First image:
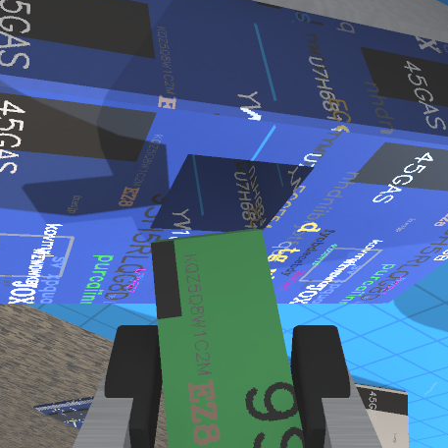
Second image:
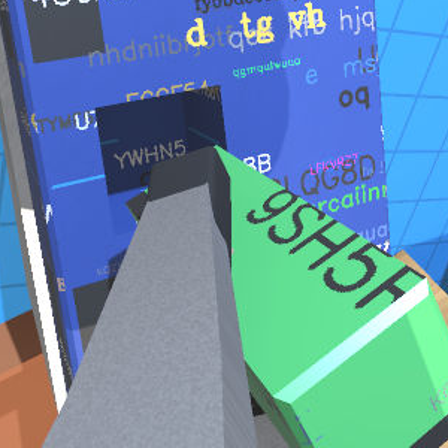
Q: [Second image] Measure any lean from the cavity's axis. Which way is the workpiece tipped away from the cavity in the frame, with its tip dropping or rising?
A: rising
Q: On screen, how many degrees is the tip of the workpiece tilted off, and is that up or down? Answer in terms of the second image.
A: 2°, up
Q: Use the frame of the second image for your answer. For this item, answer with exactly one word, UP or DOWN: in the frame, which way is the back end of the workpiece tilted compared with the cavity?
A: DOWN
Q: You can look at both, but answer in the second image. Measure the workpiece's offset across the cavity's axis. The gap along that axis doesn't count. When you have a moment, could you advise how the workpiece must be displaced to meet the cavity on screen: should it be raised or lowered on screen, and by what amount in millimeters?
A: Raised, 6.1 mm
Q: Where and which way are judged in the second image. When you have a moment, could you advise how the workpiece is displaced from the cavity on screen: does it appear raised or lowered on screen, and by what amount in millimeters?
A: Lowered, 6.1 mm
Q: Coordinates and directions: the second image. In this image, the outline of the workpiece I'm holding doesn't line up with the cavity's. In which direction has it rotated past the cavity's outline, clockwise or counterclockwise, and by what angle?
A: Counterclockwise, 21°.
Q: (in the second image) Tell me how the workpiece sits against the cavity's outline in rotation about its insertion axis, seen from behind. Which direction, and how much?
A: Counterclockwise, 21 degrees
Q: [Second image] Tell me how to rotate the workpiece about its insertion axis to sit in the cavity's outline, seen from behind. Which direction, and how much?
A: Clockwise, 21 degrees
